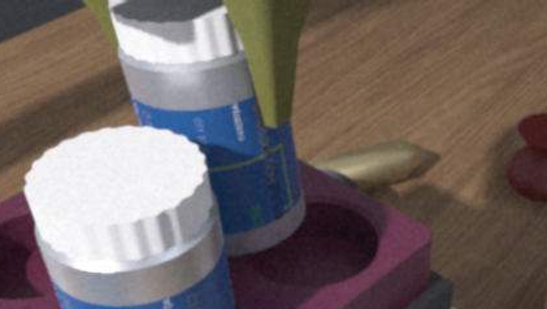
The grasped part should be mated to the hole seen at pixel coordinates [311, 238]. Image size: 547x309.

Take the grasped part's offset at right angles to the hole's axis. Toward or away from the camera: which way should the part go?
Toward the camera
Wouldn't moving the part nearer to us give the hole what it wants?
Yes
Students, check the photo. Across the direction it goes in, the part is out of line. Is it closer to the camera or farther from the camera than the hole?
Farther
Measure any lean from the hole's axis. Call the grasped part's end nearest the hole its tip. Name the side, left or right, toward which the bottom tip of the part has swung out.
right
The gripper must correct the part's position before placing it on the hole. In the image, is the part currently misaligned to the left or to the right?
To the left
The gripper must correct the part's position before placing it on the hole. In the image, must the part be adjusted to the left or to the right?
To the right
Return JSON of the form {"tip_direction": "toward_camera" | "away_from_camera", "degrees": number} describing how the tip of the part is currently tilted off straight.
{"tip_direction": "toward_camera", "degrees": 3.8}
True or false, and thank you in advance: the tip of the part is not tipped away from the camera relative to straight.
True
